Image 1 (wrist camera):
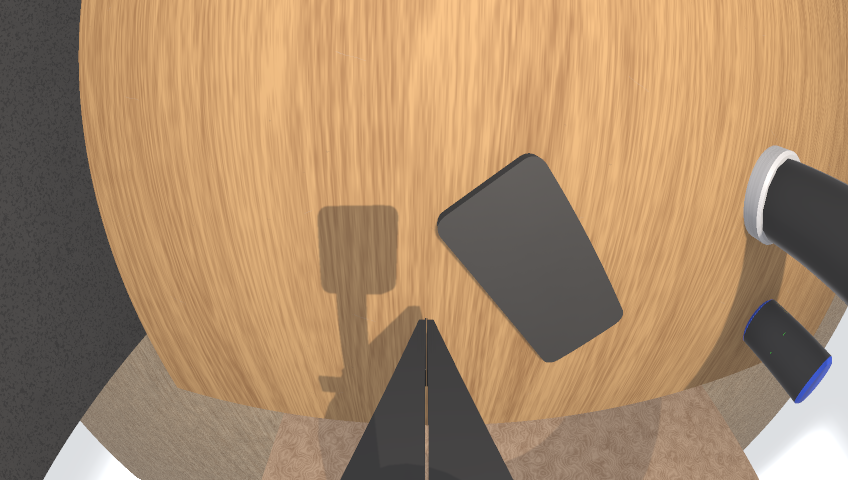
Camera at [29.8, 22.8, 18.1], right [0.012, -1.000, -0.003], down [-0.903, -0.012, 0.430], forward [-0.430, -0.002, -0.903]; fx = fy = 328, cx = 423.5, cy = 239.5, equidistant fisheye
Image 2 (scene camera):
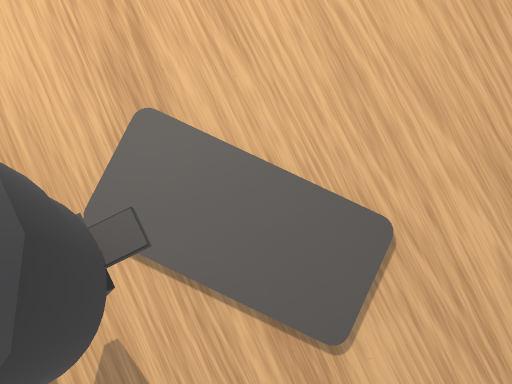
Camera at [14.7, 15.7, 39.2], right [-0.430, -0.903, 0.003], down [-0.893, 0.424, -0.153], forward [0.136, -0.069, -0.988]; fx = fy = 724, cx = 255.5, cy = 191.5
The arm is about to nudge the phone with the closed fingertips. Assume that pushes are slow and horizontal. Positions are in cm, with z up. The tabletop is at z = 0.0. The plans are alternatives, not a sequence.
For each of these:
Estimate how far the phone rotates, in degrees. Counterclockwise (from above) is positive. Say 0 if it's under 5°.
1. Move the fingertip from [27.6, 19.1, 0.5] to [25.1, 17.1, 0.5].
0
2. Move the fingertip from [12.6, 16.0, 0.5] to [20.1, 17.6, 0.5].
-13
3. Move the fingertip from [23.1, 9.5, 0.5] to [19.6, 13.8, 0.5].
0
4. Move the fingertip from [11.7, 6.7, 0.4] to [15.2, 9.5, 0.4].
0
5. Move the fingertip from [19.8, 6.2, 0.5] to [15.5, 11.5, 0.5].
-22
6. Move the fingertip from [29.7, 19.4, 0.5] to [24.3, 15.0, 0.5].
-10
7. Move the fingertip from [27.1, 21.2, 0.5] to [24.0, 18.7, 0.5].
0
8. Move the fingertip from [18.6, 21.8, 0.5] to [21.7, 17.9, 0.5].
-20
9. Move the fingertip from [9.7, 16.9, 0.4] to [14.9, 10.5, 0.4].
27
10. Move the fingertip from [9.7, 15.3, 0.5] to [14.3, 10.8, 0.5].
23
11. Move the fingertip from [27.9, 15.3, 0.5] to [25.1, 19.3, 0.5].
18
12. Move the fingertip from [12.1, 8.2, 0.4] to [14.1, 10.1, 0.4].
0
